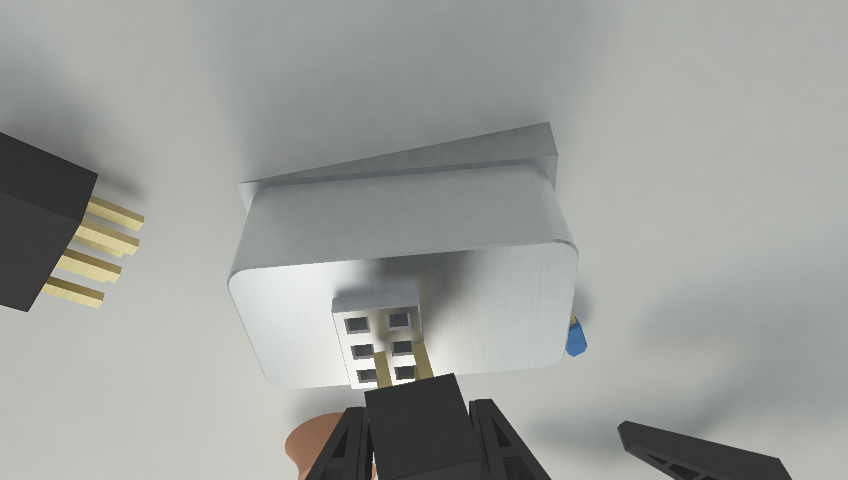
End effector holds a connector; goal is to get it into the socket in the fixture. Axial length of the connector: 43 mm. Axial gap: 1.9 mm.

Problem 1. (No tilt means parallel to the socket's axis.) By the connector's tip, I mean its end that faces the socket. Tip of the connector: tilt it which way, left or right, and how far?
10° to the right
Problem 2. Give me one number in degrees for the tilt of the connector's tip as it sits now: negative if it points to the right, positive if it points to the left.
+10°
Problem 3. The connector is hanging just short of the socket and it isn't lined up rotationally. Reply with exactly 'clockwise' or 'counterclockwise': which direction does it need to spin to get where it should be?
counterclockwise
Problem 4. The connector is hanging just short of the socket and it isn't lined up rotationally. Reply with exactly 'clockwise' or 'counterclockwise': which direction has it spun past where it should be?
clockwise
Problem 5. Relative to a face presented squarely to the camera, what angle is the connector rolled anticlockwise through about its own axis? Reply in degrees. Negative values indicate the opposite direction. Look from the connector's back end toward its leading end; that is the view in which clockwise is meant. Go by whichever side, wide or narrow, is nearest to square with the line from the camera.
-6
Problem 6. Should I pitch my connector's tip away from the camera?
No.
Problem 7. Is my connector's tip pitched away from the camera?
Yes.
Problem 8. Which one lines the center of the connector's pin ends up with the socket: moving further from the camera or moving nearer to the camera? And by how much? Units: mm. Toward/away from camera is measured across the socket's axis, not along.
11 mm nearer
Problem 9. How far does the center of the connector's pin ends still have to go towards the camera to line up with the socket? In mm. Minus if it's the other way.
11
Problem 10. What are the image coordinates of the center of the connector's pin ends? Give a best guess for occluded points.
(401, 376)
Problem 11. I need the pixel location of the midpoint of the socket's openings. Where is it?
(382, 350)
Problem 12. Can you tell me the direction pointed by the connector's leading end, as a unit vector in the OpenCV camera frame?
[-0.23, -0.60, 0.77]
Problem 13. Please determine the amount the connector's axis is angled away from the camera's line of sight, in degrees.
52
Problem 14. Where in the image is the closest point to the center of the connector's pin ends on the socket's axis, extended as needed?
(382, 355)
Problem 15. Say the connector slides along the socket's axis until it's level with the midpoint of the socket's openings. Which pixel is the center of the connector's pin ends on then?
(400, 371)
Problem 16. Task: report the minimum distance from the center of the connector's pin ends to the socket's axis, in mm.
12
